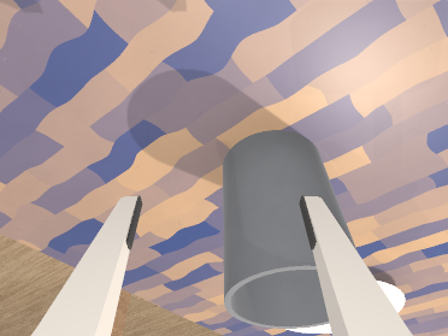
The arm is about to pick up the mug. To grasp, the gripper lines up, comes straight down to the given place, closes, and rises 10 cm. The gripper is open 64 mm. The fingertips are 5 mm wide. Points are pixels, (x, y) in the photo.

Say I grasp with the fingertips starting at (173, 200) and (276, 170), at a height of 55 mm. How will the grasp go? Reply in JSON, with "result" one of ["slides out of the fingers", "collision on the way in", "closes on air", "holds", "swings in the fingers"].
{"result": "closes on air"}
